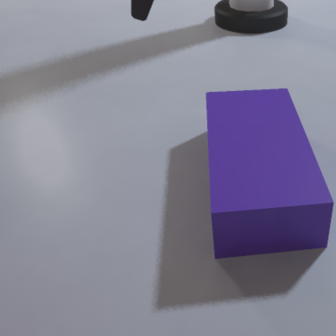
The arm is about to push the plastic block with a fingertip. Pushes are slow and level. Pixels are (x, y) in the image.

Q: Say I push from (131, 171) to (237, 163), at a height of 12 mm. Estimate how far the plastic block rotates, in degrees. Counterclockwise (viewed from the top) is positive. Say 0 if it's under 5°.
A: 0
